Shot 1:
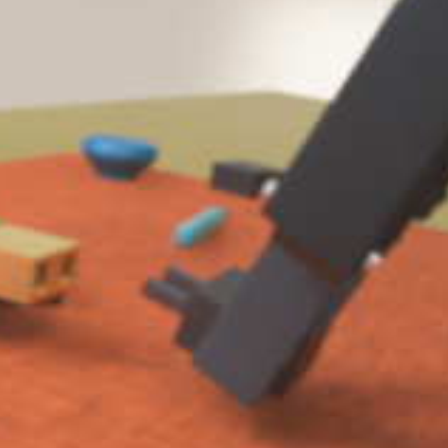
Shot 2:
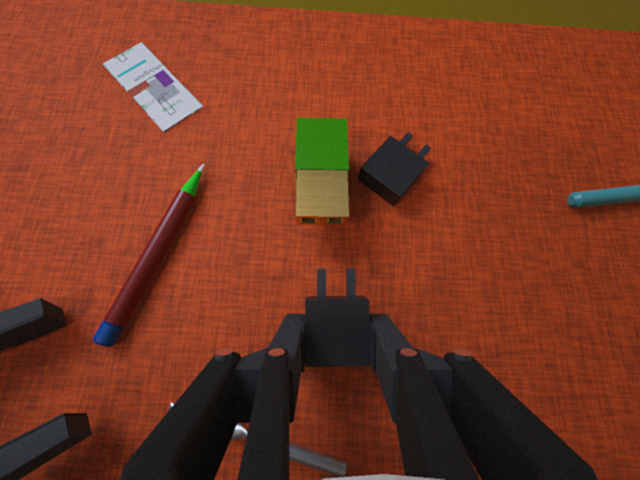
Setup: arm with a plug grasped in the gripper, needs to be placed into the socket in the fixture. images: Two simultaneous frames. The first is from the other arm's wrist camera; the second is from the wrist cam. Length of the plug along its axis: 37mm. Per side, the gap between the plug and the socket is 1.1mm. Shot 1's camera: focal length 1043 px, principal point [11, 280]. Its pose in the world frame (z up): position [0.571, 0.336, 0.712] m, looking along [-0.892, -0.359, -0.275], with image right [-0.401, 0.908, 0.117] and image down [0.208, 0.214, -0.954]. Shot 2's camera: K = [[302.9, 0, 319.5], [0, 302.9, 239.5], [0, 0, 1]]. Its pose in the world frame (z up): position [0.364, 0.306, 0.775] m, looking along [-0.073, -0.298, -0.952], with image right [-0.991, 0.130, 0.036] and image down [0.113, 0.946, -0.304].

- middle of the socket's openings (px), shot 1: [56, 273]
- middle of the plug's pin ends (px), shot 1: [156, 279]
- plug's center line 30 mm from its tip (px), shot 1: [278, 340]
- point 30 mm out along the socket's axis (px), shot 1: [176, 305]
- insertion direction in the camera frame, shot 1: [-0.85, -0.24, 0.47]
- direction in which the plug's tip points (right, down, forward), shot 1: [-0.81, -0.43, 0.39]
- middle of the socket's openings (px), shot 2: [322, 220]
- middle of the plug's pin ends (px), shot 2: [335, 268]
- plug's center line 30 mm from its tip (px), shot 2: [337, 342]
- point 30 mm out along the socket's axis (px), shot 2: [322, 288]
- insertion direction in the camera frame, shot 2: [0.00, -0.95, 0.30]
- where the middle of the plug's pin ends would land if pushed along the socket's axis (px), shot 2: [334, 218]
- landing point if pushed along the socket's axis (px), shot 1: [68, 256]

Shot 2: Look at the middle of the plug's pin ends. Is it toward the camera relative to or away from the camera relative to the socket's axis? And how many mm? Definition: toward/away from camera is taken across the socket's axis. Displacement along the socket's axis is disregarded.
toward, 2.7 mm

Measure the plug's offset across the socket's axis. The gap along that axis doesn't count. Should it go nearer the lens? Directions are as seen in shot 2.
No

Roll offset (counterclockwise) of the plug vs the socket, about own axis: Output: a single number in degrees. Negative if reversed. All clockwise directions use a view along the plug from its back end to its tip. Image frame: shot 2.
+3

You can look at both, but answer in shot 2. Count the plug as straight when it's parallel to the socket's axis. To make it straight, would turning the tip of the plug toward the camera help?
No

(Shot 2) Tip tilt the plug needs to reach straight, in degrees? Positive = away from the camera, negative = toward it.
+12°

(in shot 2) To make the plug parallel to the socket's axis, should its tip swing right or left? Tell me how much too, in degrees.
0 degrees

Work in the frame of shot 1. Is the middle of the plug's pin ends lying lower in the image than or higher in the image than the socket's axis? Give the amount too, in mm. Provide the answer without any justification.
higher, 4.5 mm
